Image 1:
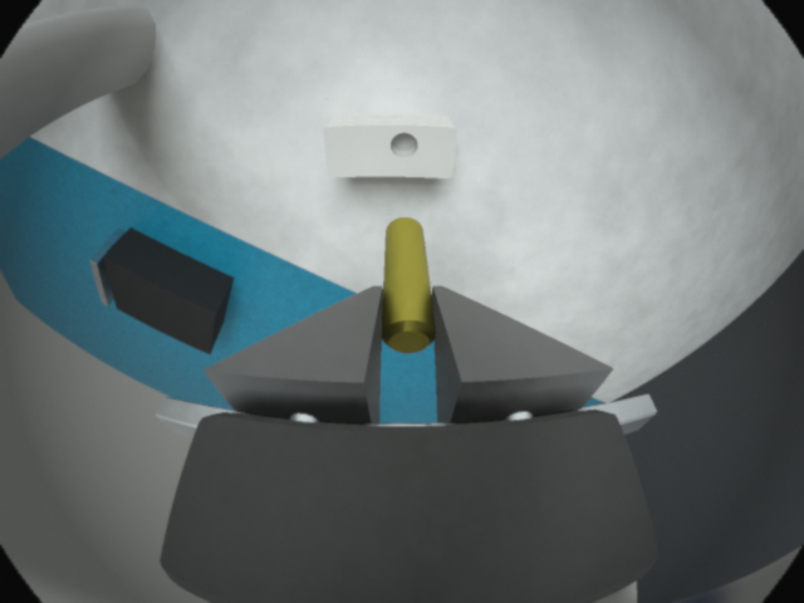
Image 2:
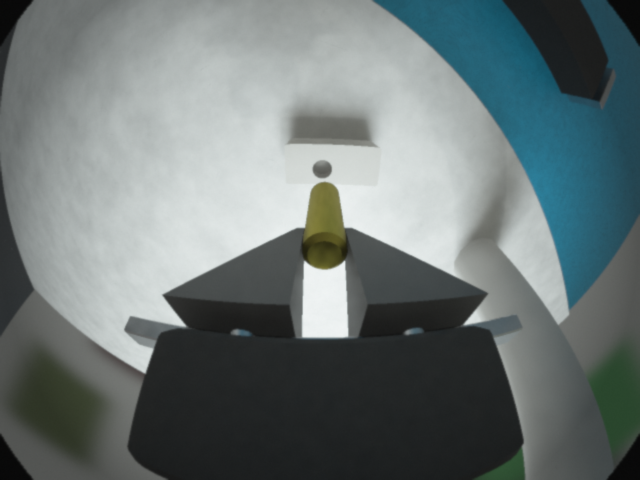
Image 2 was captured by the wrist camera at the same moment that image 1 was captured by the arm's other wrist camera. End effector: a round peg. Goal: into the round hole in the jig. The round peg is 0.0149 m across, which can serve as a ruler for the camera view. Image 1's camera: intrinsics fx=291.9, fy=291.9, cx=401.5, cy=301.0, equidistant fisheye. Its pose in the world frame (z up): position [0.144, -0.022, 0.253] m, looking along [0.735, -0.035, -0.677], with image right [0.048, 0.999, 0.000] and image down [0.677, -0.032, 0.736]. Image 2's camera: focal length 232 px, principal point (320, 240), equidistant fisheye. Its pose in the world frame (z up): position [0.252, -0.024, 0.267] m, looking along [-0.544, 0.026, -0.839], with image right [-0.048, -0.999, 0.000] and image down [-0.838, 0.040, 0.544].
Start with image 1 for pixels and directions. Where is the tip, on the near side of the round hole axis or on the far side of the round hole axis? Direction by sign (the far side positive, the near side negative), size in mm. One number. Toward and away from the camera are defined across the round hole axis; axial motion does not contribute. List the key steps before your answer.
Image 1: tip at (404, 230), round hole at (404, 145)
Image 2: tip at (324, 194), round hole at (322, 169)
Let g be the gap along the axis, d the offset away from image 1's camera, and s the offset to the right in image 1
s ≈ -0.6 mm
In image 1 it looks 33.4 mm out along the axis: 0.29 g + 0.96 d + 0.01 s = 33.4
In image 2 it looks 12.8 mm out along the axis: 0.27 g - 0.96 d - 0.02 s = 12.8
Solving: g = 82.5 mm, d = 9.9 mm
Final answer: 9.9

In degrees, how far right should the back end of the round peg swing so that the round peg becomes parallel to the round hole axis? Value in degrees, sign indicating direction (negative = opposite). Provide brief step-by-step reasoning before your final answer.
Tip at (404, 230)
50 mm back along its center line: (408, 334)
If it were straight, that would be at (405, 333)
The difference has a component of 3.2 px right
At about 3.66 px/mm, that's 3.2 / 3.66 = 0.9 mm
Its back end leans asin(0.9 / 50) = 1° that way, so its tip points left
Final answer: -1

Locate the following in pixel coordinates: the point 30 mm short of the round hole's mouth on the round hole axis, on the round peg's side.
(404, 161)

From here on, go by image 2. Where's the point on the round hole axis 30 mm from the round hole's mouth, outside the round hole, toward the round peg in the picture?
(322, 180)

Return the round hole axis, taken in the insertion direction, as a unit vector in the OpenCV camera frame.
[0.00, -0.54, 0.84]

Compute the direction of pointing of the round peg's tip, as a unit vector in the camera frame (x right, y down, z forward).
[0.02, -0.54, 0.84]

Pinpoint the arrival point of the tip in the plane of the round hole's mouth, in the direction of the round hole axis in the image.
(322, 158)

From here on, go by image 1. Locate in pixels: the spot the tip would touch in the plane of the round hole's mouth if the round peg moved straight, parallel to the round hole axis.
(403, 159)

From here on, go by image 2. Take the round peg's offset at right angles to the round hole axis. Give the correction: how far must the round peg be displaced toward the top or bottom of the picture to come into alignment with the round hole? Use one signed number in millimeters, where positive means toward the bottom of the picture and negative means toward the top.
+9.9 mm

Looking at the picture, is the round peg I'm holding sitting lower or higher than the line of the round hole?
higher
